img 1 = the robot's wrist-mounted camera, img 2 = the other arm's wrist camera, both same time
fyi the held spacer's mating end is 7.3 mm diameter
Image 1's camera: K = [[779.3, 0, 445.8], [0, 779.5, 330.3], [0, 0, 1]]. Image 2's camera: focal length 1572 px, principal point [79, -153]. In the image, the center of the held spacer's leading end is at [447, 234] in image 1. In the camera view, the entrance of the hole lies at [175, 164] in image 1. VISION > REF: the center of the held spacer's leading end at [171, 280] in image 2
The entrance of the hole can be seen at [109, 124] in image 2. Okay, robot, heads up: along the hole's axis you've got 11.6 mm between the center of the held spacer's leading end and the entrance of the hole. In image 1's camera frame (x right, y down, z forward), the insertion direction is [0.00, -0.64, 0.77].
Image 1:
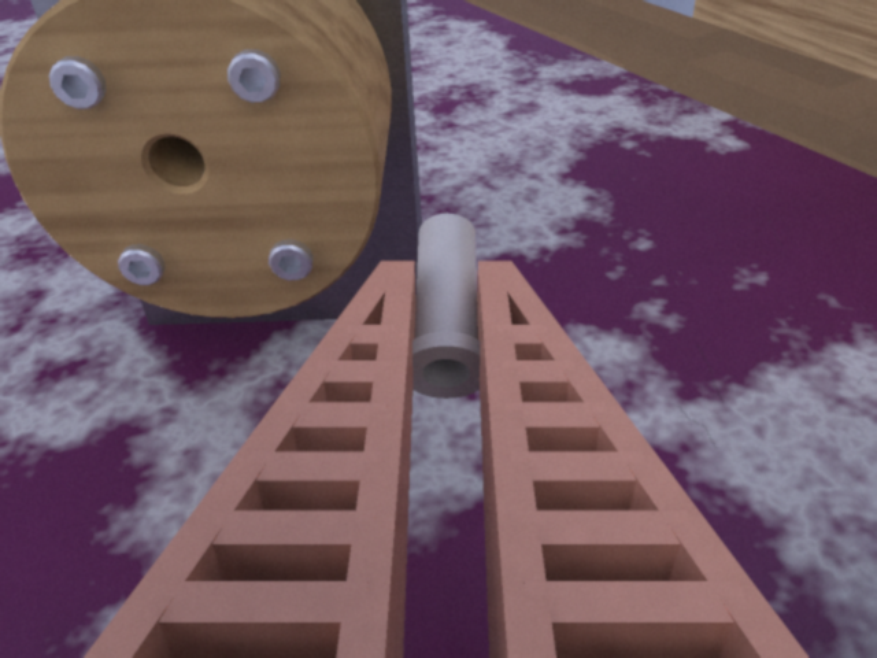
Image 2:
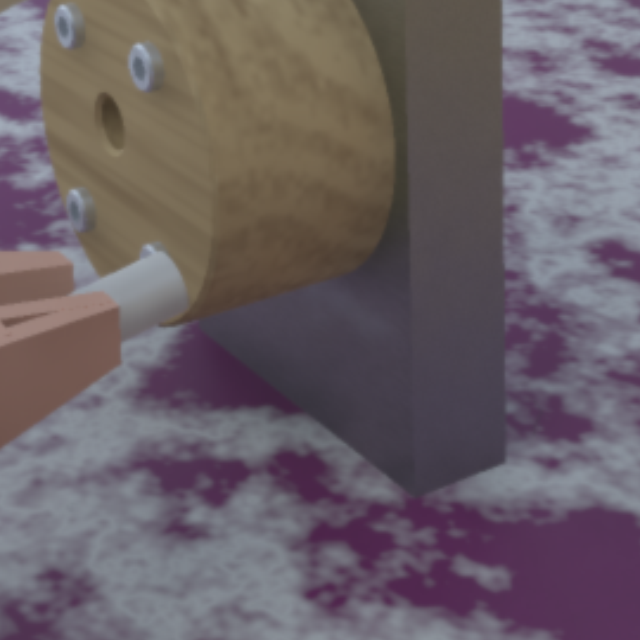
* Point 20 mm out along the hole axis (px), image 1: [129, 246]
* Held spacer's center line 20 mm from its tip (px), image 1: [446, 359]
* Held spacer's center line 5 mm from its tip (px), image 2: [134, 299]
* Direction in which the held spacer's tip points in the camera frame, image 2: [0.87, -0.31, 0.38]
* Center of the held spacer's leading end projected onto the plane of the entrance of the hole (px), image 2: [256, 256]
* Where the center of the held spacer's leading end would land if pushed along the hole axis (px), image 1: [447, 189]
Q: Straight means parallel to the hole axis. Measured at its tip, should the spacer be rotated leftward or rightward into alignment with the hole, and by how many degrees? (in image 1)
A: Rightward, 3°
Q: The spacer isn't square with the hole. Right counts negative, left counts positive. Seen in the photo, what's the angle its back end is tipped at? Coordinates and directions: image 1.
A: -3°
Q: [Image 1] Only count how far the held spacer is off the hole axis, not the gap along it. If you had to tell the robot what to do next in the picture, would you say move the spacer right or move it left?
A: I'd say move it left.
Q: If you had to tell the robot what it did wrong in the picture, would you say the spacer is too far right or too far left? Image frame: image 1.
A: I'd say it's too far right.
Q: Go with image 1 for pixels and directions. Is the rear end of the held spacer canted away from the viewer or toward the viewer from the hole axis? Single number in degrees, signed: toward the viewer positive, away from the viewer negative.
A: -10
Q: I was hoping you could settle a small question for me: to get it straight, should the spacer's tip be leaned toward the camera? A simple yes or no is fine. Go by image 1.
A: No
